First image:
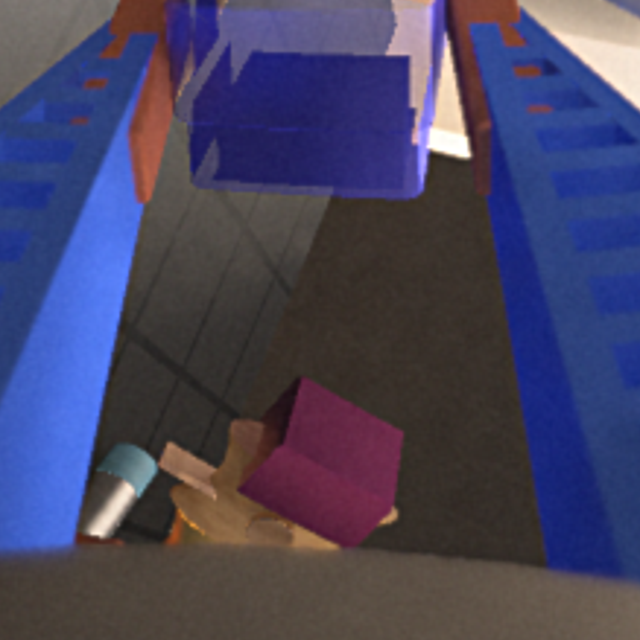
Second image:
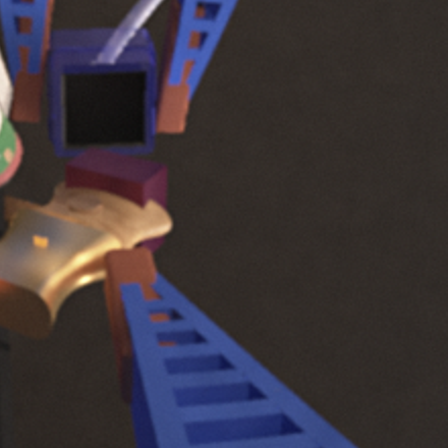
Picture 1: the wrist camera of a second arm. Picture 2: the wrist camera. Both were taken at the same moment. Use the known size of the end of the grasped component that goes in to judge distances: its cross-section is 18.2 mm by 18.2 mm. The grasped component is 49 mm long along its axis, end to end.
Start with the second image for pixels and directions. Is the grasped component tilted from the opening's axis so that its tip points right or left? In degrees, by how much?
Right, 33.4 degrees
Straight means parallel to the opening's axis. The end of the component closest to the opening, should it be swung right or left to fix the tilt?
It should be swung left.
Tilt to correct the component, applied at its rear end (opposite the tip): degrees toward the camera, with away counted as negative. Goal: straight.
-10.3°
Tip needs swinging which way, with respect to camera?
Toward the camera.
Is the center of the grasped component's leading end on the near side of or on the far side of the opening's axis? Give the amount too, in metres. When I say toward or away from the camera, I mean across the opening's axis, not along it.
Near side, 0.0016 m
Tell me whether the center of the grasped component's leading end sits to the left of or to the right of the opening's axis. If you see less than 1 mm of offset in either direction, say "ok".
Right
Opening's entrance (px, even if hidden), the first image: [319, 144]
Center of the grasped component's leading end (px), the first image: [346, 438]
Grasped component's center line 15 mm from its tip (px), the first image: [288, 498]
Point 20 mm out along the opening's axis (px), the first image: [325, 275]
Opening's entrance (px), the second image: [104, 110]
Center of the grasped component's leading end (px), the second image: [129, 192]
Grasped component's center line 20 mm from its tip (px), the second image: [80, 231]
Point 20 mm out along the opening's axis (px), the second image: [109, 144]
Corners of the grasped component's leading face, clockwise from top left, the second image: [95, 148], [167, 164], [164, 237], [94, 218]
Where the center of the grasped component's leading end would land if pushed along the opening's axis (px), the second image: [112, 103]
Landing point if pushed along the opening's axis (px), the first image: [335, 151]
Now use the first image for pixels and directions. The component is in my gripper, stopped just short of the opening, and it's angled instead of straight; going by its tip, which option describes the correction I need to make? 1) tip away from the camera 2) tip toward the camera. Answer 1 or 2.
1
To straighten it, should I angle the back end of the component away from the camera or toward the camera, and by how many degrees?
Toward the camera, 2.3 degrees
